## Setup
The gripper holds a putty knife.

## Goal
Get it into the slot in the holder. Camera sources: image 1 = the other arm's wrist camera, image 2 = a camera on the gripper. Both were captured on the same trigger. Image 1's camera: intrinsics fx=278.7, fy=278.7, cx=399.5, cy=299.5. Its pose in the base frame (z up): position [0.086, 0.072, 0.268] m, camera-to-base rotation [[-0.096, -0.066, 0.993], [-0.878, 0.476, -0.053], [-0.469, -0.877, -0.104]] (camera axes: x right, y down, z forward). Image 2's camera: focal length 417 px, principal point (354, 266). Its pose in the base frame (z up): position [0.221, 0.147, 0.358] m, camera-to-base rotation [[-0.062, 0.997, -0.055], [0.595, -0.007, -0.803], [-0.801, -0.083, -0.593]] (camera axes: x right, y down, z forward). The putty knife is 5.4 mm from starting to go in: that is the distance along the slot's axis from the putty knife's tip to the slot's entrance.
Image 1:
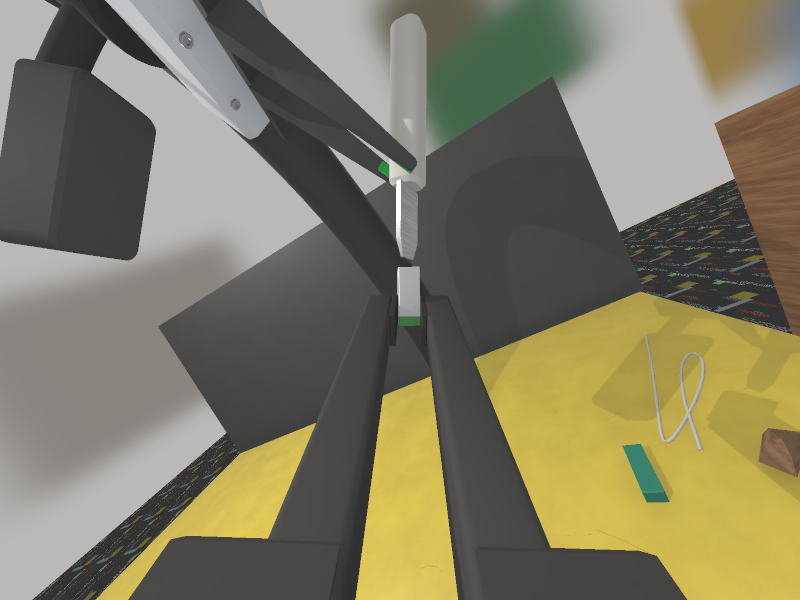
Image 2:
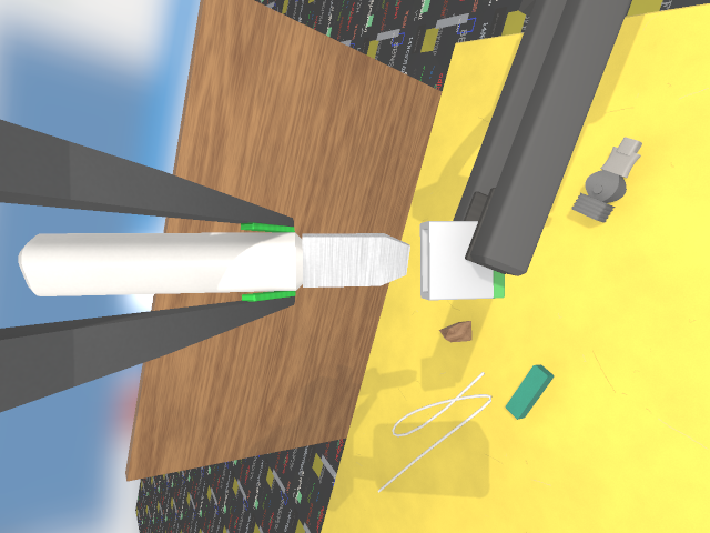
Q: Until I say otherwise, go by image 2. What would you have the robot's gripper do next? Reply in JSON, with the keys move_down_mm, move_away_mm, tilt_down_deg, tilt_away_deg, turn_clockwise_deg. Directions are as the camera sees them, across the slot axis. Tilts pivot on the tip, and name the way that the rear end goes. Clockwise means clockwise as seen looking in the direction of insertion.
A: {"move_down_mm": 0.3, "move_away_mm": 0.0, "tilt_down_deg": 0, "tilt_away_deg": -1, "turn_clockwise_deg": -30}

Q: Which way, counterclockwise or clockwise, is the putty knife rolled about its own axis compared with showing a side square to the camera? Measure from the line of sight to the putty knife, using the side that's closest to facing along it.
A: clockwise

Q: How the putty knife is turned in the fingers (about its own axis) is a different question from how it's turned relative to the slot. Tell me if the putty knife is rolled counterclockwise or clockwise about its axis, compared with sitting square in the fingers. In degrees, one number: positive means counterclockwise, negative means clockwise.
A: -30
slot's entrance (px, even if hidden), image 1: (407, 270)
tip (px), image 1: (407, 258)
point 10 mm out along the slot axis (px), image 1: (406, 248)
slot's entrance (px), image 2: (424, 260)
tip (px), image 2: (407, 260)
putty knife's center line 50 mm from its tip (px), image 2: (240, 262)
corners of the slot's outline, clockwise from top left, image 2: (422, 229), (427, 228), (427, 292), (422, 291)
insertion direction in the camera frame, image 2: [0.99, -0.02, 0.16]
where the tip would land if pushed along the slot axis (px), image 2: (424, 259)
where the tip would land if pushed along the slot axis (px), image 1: (407, 270)
